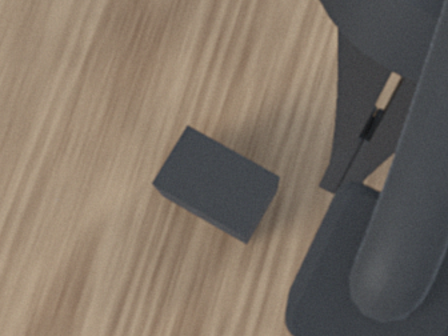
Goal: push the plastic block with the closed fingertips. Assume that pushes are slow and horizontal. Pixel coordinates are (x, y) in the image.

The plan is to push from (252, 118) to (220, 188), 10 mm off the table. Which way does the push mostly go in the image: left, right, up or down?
down

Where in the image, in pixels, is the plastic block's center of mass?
(218, 187)

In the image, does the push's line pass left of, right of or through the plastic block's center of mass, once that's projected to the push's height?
Through it

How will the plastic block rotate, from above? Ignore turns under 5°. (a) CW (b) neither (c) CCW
b
